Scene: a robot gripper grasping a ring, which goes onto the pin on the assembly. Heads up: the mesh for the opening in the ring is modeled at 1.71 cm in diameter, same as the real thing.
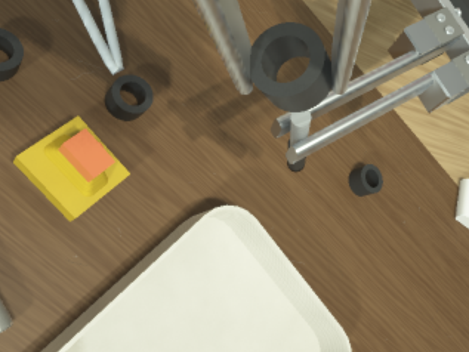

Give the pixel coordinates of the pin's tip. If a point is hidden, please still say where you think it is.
(301, 117)

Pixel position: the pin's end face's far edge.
(301, 107)

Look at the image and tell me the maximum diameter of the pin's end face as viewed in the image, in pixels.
20 px

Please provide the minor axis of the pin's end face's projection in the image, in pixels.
19 px

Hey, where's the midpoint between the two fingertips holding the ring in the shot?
(292, 70)

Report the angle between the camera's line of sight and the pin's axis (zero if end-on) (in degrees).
16 deg

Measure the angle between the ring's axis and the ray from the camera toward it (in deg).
26 deg

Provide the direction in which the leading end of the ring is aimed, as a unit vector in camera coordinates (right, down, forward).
[0.22, 0.23, 0.95]

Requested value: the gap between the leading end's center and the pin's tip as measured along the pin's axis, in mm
23.3 mm

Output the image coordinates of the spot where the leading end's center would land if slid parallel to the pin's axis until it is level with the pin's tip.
(296, 98)

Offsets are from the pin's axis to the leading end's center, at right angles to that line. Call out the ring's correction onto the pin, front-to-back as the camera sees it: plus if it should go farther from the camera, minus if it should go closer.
-8.2 mm

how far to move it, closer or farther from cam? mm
closer, 8.2 mm

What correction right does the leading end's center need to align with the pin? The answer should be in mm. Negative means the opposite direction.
2.4

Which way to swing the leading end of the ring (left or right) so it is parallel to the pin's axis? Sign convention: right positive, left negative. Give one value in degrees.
-16

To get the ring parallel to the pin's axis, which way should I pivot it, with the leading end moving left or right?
Left
